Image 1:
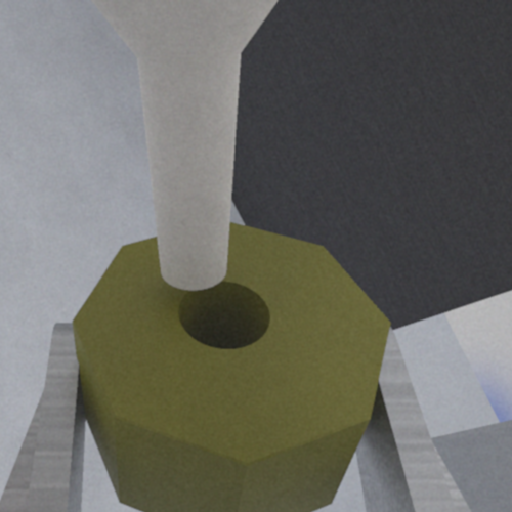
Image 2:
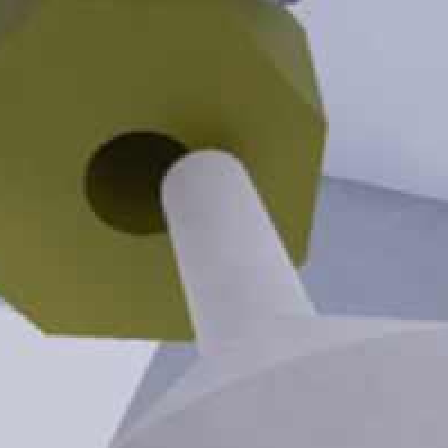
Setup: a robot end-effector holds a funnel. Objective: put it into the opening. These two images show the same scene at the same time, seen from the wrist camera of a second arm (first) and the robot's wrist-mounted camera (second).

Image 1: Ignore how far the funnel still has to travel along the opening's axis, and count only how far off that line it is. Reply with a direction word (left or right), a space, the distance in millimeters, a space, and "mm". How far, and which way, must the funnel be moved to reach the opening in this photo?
right 4.5 mm
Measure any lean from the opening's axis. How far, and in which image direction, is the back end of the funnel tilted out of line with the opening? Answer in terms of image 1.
5° to the left
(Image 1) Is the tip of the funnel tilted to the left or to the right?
The tip is tilted to the right.
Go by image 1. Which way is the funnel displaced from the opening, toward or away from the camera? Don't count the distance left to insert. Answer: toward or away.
away
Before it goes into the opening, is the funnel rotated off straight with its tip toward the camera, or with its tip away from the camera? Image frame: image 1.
It's rotated with its tip toward the camera.
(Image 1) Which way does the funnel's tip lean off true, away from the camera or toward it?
Toward
